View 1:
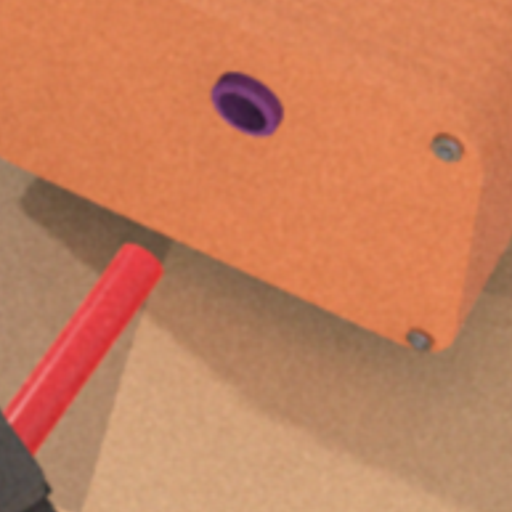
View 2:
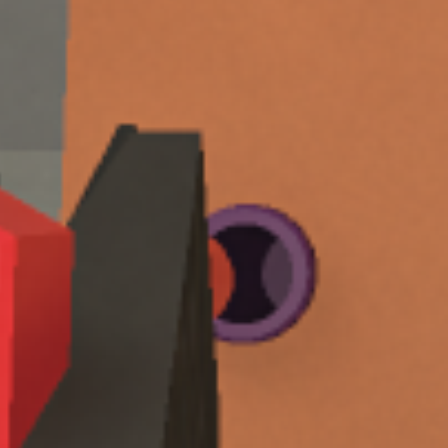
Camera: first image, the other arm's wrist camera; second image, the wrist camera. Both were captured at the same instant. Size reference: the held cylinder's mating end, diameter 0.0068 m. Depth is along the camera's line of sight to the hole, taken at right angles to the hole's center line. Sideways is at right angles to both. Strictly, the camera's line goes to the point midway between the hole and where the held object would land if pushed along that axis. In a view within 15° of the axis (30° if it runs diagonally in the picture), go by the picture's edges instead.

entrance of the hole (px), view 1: (242, 112)
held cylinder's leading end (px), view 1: (143, 260)
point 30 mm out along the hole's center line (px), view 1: (138, 268)
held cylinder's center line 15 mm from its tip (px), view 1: (84, 341)
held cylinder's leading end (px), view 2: (183, 280)
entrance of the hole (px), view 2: (243, 273)
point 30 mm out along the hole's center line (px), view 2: (168, 275)
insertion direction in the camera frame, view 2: [0.00, 0.16, 0.99]
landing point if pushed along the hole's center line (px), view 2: (252, 278)
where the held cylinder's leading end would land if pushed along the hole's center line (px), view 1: (240, 114)
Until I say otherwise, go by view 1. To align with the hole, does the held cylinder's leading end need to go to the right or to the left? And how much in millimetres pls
0.1 mm right
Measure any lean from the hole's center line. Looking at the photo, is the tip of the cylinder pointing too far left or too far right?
It's pointing too far right.
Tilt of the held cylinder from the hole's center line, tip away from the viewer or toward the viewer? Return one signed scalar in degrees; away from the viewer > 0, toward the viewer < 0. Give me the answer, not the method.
-1
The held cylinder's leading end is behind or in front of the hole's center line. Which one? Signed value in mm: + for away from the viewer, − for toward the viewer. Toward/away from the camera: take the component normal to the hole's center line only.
0.8
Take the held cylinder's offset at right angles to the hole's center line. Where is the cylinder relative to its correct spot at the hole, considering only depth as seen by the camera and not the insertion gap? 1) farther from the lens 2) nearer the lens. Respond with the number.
1
